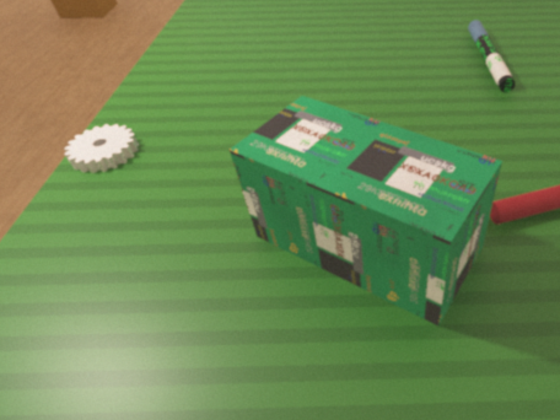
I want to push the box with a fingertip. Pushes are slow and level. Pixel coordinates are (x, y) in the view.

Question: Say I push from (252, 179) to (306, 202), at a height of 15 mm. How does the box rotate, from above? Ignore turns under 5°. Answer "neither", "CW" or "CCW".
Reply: neither
